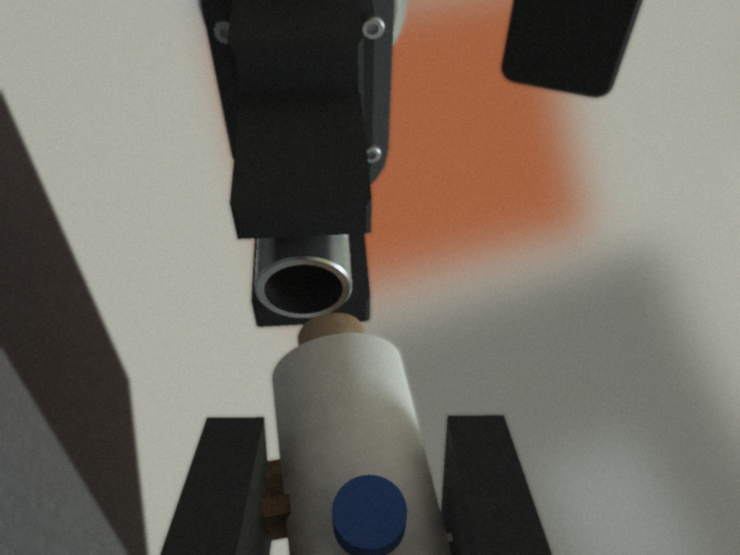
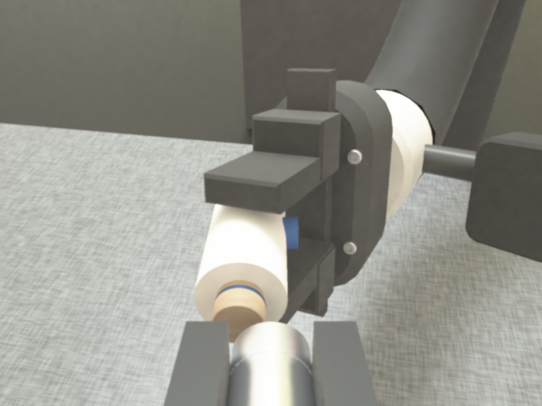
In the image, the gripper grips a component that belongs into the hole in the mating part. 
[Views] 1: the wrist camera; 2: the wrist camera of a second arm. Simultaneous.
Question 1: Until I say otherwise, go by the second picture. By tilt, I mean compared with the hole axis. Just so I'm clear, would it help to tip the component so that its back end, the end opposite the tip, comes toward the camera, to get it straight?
No

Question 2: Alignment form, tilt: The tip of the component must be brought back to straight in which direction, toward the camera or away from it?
The tip must be brought back 6° toward the camera.

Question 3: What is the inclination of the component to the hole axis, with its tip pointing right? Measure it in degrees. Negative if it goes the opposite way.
0

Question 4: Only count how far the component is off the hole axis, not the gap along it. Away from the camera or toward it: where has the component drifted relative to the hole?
Toward it

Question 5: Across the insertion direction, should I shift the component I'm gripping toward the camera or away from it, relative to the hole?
I should shift it away from the camera.

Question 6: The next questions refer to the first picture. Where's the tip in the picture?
(330, 332)

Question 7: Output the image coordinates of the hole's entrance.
(303, 290)

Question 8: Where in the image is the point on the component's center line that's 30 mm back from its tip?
(358, 493)

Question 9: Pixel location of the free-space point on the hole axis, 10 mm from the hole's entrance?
(304, 337)

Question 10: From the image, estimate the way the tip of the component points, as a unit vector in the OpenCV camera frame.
[-0.18, -0.75, 0.64]

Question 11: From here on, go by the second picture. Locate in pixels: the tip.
(238, 325)

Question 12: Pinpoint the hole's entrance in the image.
(271, 352)

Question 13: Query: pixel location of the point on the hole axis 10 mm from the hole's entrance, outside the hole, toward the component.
(271, 324)

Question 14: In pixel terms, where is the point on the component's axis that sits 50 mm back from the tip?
(249, 212)

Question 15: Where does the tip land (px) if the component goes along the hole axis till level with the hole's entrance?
(236, 337)

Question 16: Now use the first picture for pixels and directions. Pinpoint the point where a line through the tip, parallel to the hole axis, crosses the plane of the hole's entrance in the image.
(329, 314)
